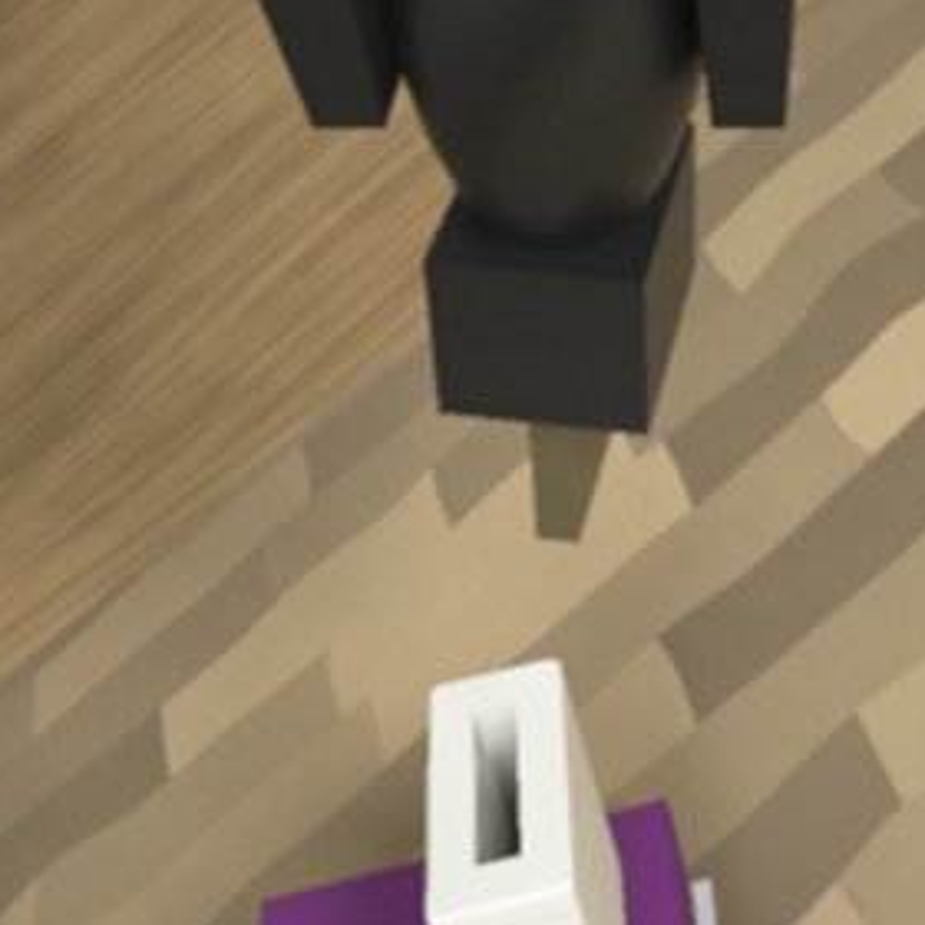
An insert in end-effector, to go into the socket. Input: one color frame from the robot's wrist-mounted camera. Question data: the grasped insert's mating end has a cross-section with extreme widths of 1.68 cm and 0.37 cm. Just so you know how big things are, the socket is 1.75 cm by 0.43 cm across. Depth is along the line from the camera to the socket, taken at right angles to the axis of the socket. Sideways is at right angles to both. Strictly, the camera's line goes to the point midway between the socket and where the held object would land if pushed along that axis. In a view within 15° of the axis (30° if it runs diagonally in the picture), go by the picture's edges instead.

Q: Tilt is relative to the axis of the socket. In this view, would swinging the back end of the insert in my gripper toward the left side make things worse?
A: No

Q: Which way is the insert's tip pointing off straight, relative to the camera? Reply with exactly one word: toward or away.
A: away

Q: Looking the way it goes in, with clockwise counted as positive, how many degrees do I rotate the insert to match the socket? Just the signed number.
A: -17

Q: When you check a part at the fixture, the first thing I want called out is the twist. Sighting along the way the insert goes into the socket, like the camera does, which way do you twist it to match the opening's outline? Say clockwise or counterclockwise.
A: counterclockwise

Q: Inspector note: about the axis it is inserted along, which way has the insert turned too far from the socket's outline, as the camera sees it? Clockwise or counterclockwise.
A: clockwise

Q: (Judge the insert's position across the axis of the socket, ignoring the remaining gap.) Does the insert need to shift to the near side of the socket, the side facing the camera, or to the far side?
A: near

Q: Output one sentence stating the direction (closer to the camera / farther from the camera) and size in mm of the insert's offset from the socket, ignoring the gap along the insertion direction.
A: The insert is 3.4 mm farther from the camera.

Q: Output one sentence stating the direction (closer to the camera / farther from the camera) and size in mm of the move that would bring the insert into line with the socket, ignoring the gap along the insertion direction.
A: Move it 3.4 mm closer to the camera.

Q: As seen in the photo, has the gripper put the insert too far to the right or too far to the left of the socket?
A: It has put it too far to the right.

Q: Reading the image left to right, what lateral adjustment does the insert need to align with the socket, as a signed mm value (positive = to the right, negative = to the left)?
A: -15.1 mm
